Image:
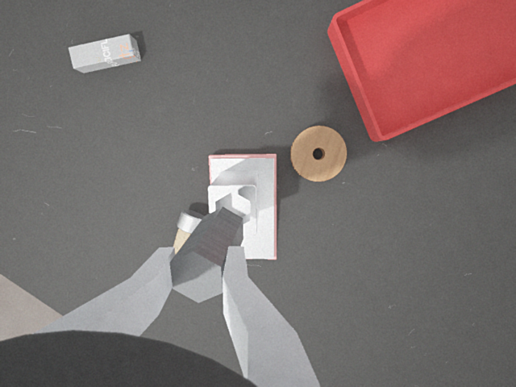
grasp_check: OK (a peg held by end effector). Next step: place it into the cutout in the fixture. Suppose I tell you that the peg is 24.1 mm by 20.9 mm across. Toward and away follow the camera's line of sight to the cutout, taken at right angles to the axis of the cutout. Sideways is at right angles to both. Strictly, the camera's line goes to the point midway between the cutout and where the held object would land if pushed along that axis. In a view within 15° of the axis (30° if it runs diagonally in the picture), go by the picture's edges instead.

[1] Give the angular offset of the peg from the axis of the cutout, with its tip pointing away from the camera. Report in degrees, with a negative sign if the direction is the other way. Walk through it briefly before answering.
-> If it were straight, the peg would be seen about 23° from end-on
It's seen about 31° from end-on
Its tail end leans 31 - 23 = 8° farther from the camera, so its tip points closer to the camera
Answer: -8
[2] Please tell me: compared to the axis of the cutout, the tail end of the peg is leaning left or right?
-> Left
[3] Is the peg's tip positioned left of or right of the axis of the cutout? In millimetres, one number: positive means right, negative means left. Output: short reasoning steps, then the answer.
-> Tip at (224, 227), cutout at (232, 211)
Gap along the axis ≈ 29.4 mm
Pushed straight in, it lands at (230, 210)
Its miss has a component of 2.2 px left
Scale that way ≈ 1.61 px/mm
Offset = 2.2 / 1.61 = 1.4 mm
Answer: -1.4
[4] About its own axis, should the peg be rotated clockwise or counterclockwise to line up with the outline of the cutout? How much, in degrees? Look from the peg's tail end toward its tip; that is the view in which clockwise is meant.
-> 0°
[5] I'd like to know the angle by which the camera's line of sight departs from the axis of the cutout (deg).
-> 20°
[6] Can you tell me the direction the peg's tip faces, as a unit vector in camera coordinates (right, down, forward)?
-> [0.15, -0.35, 0.93]
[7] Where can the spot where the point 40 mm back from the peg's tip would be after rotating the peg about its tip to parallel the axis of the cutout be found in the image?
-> (209, 264)
